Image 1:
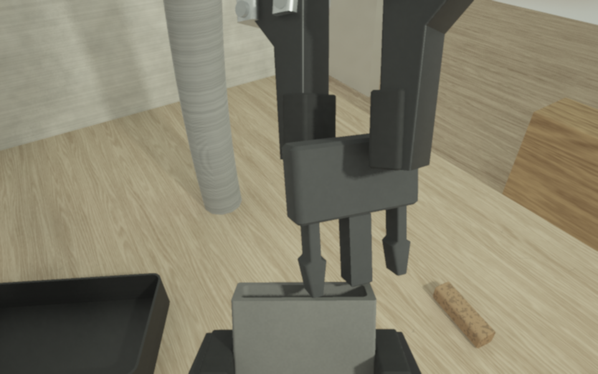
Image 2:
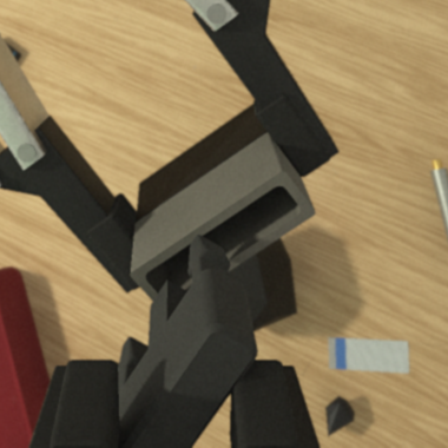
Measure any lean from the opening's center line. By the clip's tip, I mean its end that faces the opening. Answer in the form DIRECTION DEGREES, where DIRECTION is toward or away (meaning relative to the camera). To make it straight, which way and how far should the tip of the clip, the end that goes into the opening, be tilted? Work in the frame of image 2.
toward 5
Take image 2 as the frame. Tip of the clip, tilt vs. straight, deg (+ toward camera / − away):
-5°
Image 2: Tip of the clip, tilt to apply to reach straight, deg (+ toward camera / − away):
5°
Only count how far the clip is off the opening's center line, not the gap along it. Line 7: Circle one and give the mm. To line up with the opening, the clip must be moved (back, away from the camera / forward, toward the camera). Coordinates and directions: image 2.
Forward, toward the camera, 12.1 mm
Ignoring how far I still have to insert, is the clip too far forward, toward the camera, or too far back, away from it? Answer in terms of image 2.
It's too far back.
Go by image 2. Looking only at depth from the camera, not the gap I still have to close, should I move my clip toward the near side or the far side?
Toward the near side.
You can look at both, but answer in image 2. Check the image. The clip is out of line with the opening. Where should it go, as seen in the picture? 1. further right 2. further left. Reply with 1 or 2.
1
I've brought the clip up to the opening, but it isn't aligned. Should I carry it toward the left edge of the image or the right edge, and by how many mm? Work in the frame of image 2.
The right edge, 11.8 mm
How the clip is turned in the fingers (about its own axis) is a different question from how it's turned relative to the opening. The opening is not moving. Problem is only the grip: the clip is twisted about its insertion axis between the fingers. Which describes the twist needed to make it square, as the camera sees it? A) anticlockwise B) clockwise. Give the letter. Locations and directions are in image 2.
A
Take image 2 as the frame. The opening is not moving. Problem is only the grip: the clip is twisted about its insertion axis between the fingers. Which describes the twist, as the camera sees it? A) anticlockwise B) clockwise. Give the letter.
B
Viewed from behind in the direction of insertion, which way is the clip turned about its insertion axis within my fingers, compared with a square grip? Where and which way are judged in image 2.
Clockwise
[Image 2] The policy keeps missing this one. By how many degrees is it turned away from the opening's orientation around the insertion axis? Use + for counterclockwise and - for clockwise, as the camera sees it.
21°
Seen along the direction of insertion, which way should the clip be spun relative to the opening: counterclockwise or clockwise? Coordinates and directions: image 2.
It should be spun clockwise.
